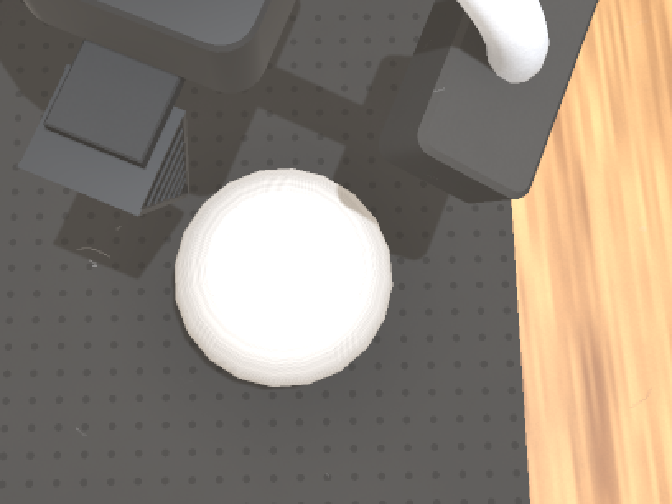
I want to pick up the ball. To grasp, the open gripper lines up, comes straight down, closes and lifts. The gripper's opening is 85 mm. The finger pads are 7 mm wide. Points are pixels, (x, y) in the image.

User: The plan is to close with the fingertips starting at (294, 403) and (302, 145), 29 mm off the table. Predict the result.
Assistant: It's held firmly, and lifts cleanly.
